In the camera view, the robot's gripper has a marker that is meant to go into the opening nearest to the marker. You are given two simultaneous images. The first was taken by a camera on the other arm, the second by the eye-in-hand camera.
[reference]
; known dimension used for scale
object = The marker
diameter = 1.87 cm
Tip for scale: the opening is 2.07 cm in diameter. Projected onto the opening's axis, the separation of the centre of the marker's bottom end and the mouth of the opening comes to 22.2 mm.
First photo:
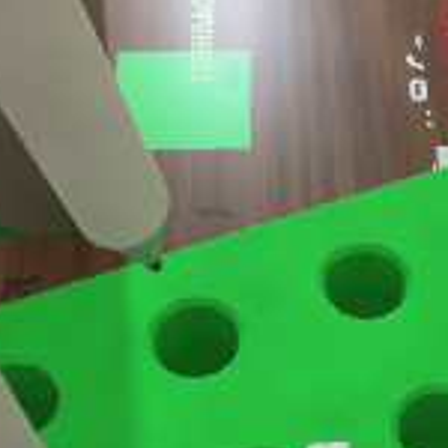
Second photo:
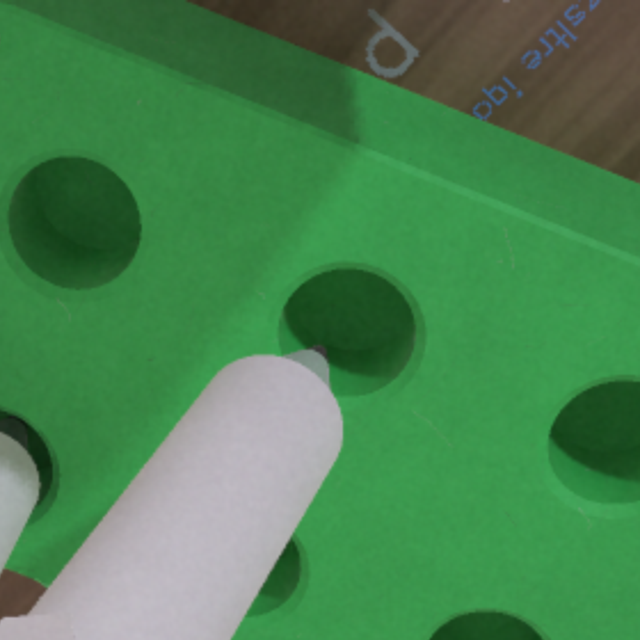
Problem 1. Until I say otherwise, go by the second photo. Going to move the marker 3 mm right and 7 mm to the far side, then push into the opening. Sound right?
No. Tilt the marker's tail end 10 degrees right and 2 degrees to the near side, pivoting on its leading end. Then make that move, and slide it straight in.
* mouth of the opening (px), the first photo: (195, 337)
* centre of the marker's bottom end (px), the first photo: (156, 268)
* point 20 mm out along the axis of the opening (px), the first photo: (185, 288)
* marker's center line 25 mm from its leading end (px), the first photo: (121, 203)
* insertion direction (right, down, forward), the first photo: [-0.02, 0.45, 0.89]
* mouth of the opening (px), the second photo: (345, 338)
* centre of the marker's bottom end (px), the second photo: (320, 351)
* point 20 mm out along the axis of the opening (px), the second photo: (334, 392)
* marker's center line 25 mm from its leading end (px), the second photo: (268, 428)
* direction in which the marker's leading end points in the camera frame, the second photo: [0.38, -0.52, 0.76]
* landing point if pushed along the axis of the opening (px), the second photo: (333, 293)
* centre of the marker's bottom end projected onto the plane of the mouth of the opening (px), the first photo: (170, 324)
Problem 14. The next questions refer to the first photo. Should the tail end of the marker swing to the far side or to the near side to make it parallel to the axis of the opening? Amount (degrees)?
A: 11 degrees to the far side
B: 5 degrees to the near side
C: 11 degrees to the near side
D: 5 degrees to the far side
D
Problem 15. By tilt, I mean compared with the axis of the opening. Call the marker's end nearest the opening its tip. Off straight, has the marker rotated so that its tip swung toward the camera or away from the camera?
Away from the camera
